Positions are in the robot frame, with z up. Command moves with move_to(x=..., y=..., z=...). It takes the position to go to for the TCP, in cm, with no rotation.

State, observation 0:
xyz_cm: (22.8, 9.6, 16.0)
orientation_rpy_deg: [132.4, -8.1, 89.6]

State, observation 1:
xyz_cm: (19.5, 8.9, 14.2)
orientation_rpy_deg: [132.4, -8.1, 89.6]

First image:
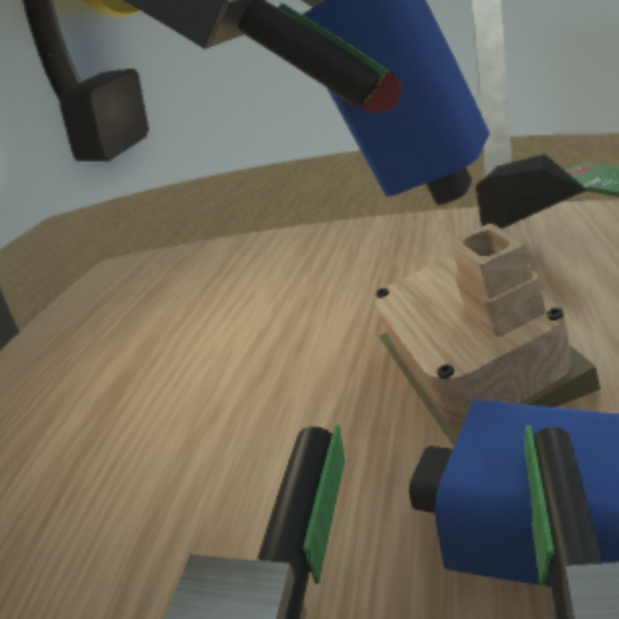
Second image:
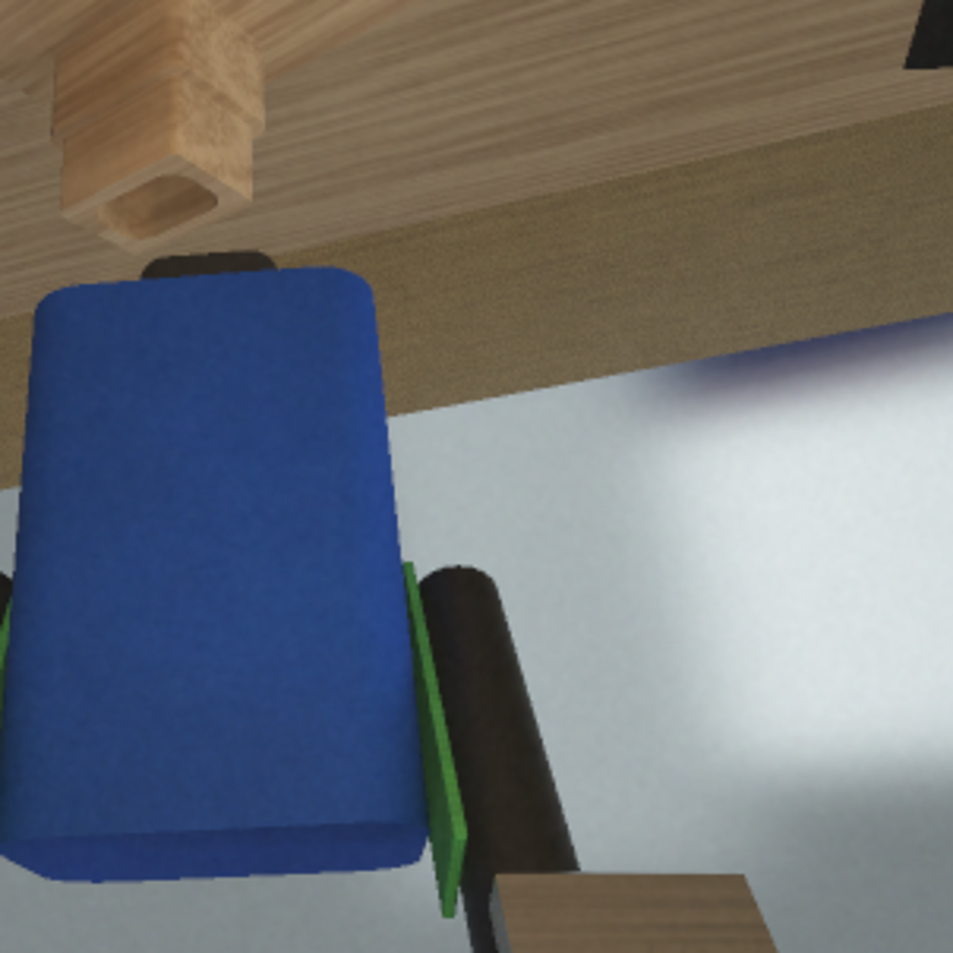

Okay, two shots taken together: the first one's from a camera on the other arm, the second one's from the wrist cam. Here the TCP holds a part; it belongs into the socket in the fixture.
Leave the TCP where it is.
move_to(x=19.5, y=8.9, z=14.2)
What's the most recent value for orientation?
[132.4, -8.1, 89.6]
